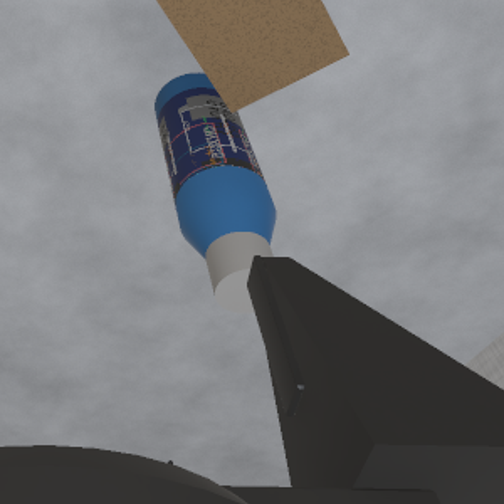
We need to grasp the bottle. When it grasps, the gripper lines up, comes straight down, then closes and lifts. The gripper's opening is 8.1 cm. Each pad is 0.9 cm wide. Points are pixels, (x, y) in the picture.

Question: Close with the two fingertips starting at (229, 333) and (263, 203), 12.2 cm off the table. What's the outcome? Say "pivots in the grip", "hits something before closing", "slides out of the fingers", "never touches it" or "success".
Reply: success
